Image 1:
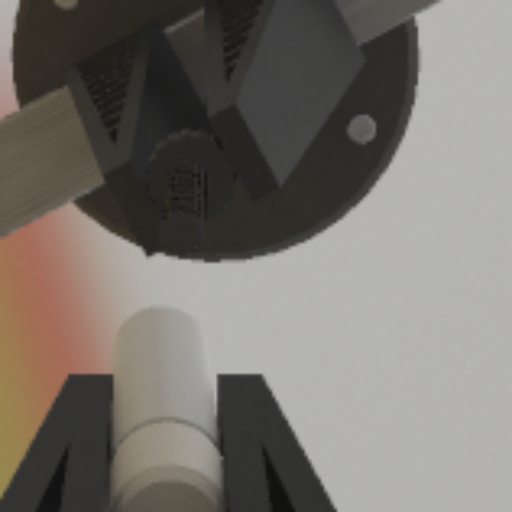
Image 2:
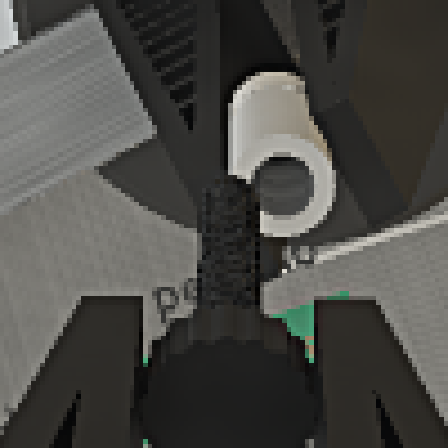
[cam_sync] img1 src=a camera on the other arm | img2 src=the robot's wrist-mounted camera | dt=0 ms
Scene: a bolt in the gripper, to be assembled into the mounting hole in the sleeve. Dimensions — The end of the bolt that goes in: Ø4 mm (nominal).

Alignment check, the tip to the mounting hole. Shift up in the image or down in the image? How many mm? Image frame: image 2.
3 mm down
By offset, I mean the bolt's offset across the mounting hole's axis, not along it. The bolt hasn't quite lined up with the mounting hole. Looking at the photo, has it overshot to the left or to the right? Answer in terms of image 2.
It has overshot to the left.
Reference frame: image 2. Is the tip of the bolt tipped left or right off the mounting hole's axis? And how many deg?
0°
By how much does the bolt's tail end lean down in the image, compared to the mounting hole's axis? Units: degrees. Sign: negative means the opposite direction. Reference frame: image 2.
+10
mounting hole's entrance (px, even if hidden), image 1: [160, 351]
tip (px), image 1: [180, 234]
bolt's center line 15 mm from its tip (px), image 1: [187, 197]
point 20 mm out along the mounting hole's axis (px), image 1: [155, 252]
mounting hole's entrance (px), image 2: [282, 186]
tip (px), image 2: [230, 201]
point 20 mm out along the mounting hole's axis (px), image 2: [291, 267]
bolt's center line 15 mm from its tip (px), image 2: [229, 309]
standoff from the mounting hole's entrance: 14 mm
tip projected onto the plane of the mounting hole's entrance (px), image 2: [229, 150]
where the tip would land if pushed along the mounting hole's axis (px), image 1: [187, 301]
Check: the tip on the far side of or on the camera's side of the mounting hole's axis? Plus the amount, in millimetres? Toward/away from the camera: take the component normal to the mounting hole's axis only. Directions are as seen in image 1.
4 mm to the camera's side
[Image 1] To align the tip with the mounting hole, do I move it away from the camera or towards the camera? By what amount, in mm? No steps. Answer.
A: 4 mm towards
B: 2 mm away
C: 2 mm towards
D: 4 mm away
D
